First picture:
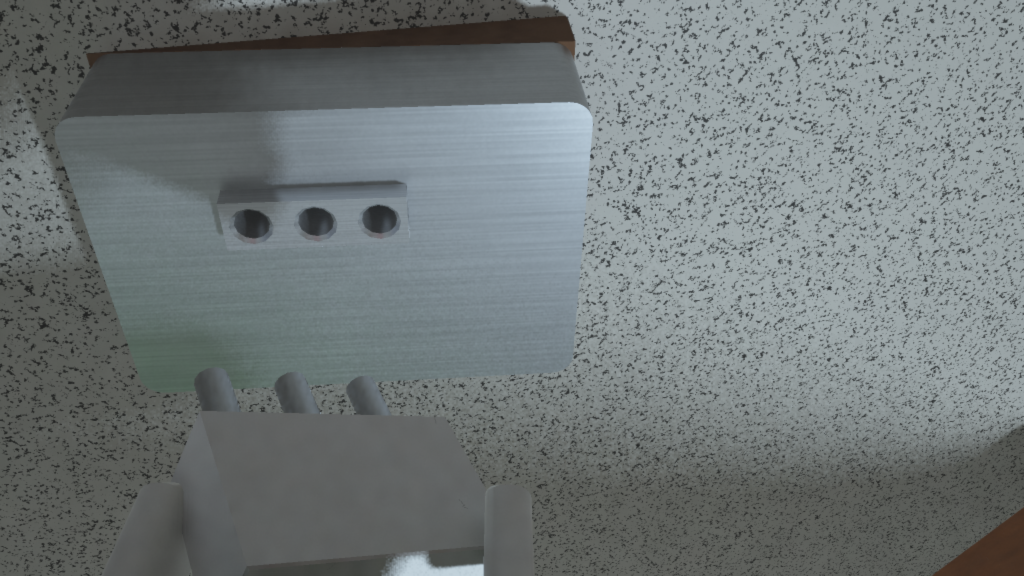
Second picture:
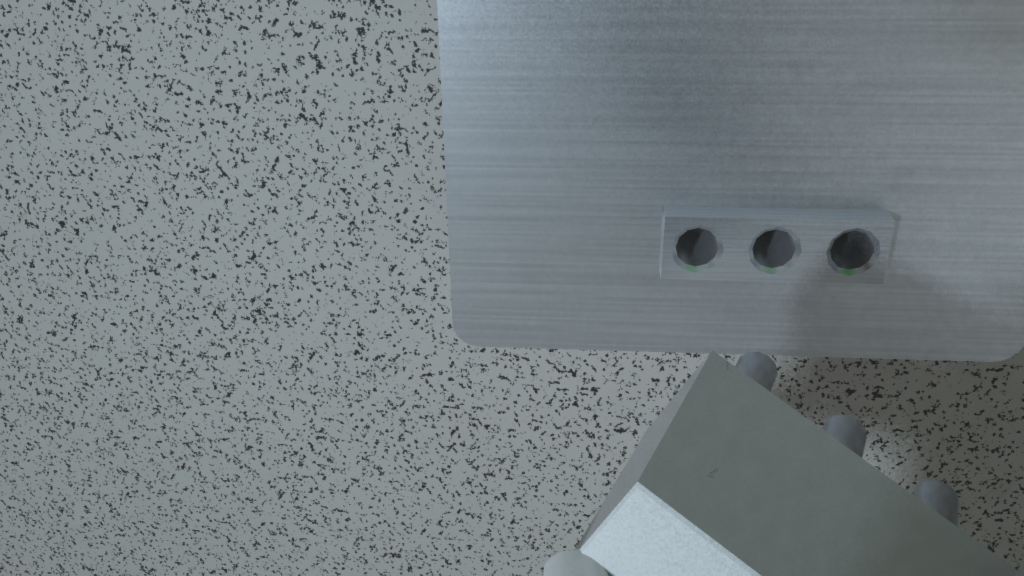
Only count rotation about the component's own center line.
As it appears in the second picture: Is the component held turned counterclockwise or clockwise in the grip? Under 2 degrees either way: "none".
Clockwise
